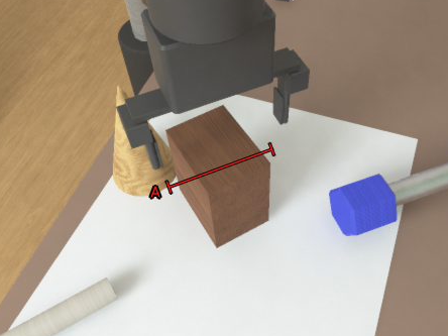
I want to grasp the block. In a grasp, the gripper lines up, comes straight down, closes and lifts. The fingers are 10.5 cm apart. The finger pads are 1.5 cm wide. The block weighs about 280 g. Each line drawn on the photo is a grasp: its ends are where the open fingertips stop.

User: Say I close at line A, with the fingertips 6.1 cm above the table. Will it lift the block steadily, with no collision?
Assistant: Yes.
